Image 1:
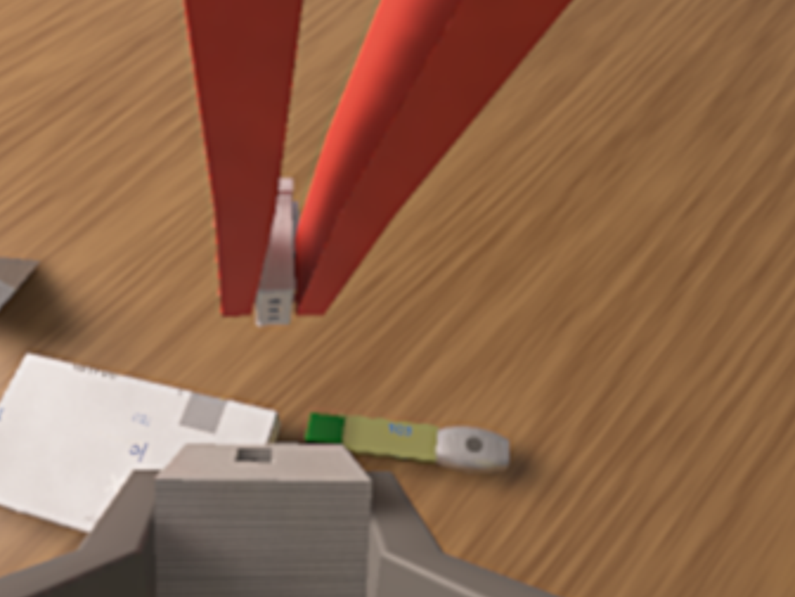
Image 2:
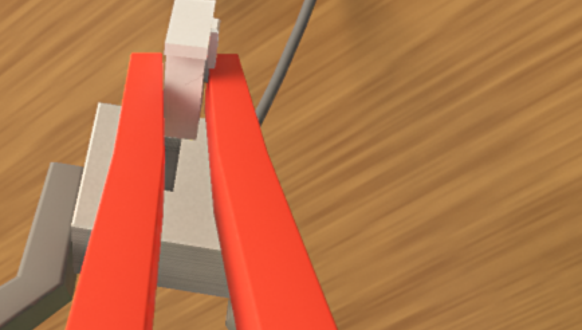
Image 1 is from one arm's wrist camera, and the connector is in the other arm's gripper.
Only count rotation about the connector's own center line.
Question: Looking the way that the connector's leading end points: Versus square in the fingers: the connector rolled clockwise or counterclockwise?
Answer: Clockwise

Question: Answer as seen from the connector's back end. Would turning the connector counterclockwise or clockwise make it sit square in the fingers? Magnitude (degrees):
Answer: 7.8° counterclockwise

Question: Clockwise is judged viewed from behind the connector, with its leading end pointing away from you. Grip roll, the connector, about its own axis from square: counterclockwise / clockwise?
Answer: Clockwise

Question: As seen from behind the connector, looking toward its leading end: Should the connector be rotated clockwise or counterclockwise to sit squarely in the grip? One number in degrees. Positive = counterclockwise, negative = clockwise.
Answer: 7.8
